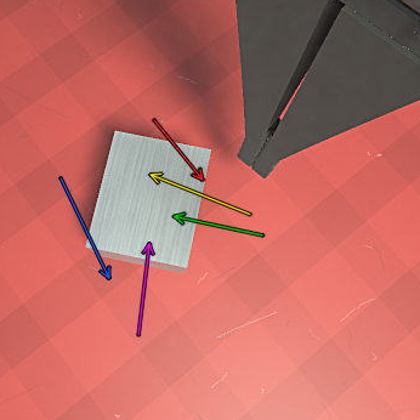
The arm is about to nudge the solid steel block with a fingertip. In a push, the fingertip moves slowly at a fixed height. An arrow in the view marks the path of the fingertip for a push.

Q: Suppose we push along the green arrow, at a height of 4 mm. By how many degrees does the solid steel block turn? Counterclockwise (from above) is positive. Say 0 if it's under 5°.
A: 0
